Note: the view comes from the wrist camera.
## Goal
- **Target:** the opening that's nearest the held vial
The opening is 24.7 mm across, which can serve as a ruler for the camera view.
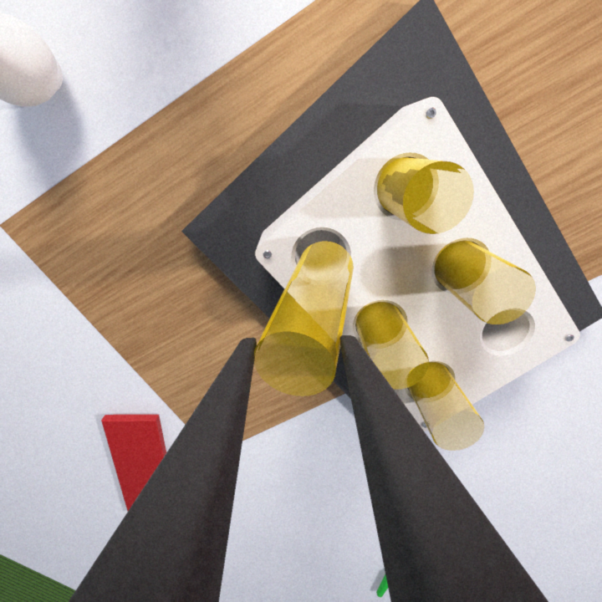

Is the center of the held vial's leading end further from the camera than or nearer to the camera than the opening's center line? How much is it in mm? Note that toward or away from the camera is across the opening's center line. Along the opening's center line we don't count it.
1 mm further
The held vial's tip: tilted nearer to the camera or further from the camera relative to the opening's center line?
Nearer
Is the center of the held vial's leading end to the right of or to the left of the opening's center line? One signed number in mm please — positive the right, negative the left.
+1
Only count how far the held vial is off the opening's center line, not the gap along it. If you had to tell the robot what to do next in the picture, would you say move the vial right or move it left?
I'd say move it left.
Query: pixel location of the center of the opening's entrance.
(321, 257)
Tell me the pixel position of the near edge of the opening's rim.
(314, 232)
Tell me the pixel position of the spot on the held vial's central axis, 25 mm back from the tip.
(317, 293)
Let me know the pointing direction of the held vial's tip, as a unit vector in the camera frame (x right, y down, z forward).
[0.20, -0.51, 0.83]
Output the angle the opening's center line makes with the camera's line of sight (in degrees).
17.2
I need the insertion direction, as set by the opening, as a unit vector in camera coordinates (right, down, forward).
[-0.02, -0.40, 0.91]
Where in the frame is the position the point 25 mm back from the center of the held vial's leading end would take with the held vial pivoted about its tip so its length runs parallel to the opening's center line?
(332, 286)
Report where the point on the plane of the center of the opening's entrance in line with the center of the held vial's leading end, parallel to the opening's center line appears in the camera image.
(324, 259)
